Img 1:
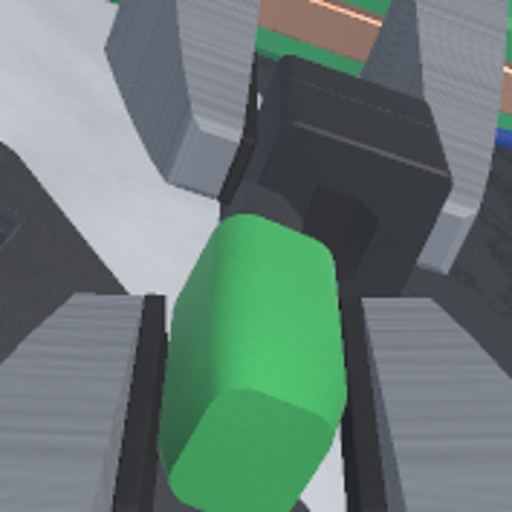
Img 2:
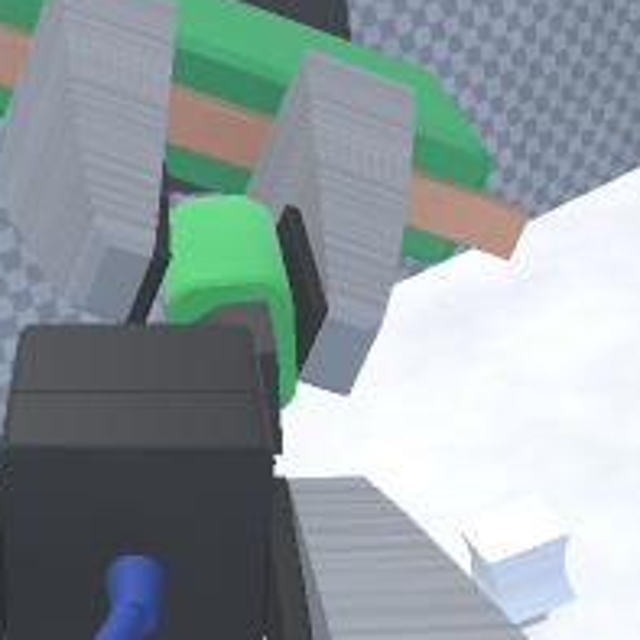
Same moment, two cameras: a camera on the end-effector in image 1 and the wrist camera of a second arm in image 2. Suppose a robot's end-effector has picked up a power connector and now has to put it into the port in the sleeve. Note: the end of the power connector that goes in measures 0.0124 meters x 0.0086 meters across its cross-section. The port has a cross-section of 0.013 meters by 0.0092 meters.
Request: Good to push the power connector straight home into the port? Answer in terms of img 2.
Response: No. Twist the power connector 5.2 deg anticlockwise, as seen from its back end. Shift the power connector 10.8 mm to the left. Then guide it straight in.
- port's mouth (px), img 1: [332, 239]
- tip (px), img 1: [253, 233]
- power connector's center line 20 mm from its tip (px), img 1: [252, 321]
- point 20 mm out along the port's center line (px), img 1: [341, 323]
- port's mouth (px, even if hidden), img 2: [136, 442]
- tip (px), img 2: [239, 407]
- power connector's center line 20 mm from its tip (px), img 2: [229, 326]
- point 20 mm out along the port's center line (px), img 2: [136, 355]
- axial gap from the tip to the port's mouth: 6.3 mm
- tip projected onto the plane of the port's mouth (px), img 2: [243, 437]
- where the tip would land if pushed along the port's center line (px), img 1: [253, 209]
